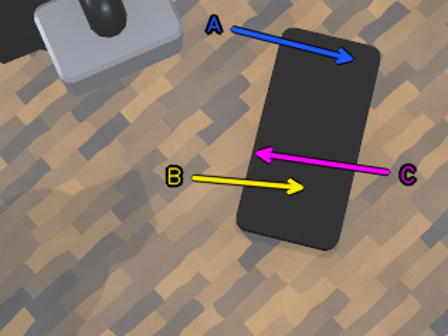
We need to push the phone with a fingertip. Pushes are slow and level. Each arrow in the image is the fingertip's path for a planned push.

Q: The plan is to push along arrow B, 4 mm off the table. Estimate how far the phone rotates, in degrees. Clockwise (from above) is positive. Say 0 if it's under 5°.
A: -26
